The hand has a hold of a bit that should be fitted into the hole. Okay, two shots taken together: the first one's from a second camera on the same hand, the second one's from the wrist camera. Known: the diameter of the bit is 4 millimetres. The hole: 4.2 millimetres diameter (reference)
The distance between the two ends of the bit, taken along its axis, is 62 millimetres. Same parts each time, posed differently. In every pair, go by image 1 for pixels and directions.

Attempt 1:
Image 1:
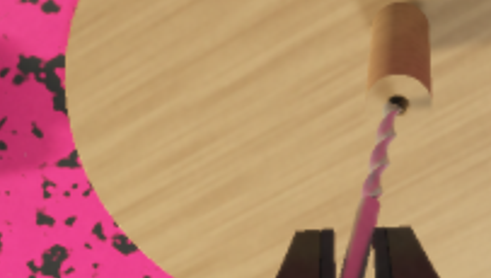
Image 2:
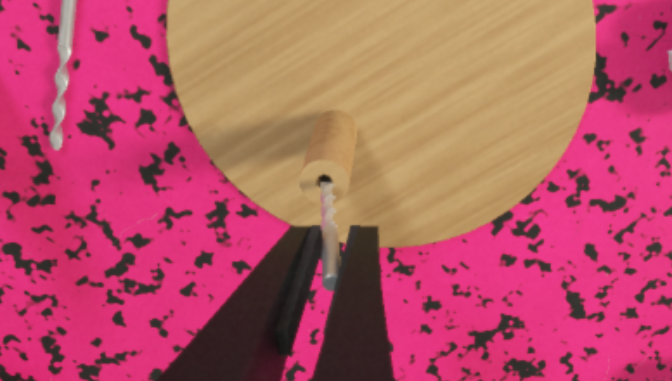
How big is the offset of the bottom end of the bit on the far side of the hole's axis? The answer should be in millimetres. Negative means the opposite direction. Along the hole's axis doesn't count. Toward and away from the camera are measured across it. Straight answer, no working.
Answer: 0
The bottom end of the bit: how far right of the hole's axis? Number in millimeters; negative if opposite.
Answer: -1
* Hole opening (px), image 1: (398, 105)
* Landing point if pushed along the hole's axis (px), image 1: (393, 104)

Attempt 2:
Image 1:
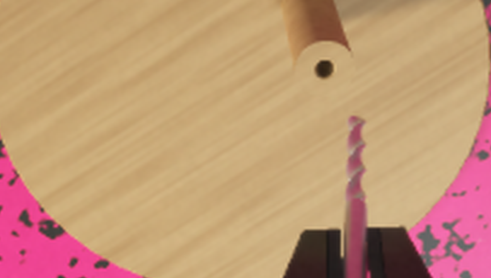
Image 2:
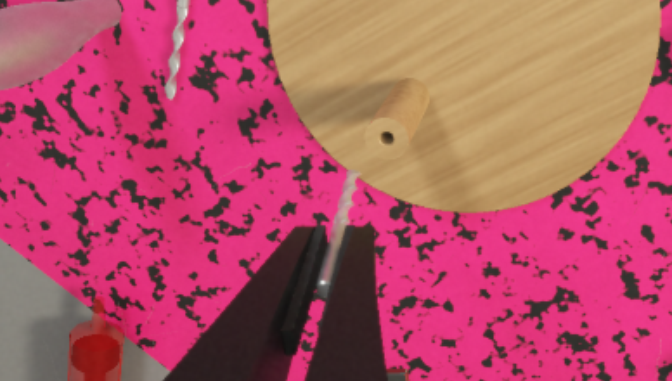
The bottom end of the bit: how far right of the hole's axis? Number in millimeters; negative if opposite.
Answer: 3
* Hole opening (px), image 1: (325, 69)
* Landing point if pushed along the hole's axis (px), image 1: (341, 68)

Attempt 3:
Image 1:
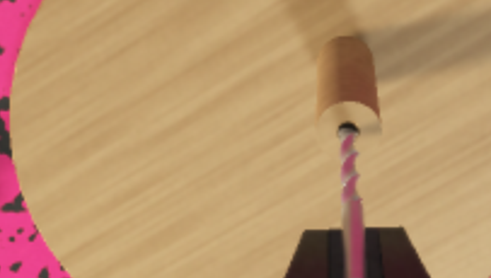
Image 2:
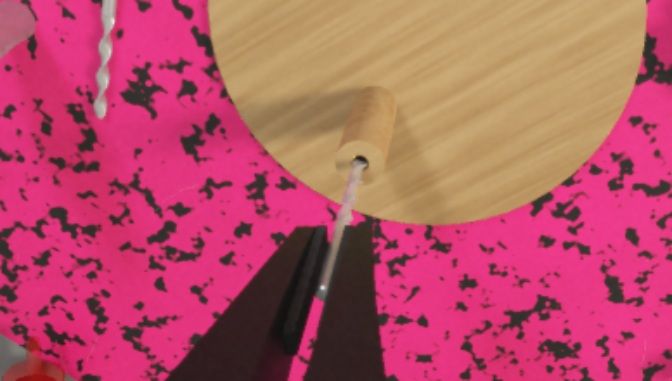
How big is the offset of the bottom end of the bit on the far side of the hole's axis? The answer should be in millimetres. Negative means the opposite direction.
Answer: 0
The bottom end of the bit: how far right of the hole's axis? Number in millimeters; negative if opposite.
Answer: 0
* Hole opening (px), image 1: (348, 132)
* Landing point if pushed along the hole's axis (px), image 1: (348, 132)

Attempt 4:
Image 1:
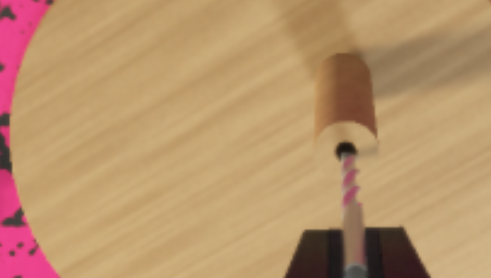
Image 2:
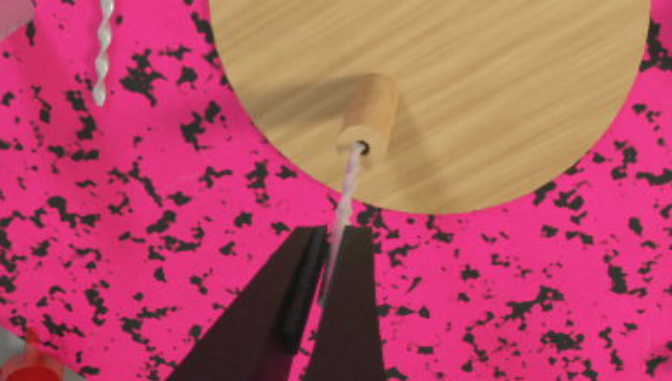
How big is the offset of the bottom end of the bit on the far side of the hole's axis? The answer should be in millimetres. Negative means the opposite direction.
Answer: 1
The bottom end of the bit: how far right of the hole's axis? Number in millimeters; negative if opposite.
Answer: 1
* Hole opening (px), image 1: (346, 151)
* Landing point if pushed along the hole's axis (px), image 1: (350, 156)

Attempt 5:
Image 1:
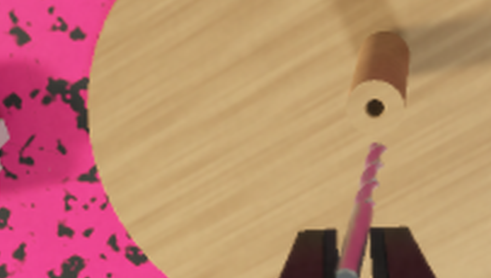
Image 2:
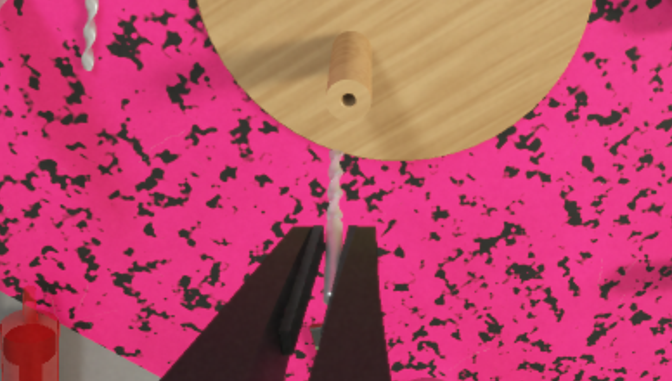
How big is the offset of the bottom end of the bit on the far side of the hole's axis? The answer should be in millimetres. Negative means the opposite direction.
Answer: -2
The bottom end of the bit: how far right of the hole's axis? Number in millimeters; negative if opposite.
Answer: 2
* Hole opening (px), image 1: (375, 108)
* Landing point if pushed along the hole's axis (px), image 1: (385, 100)
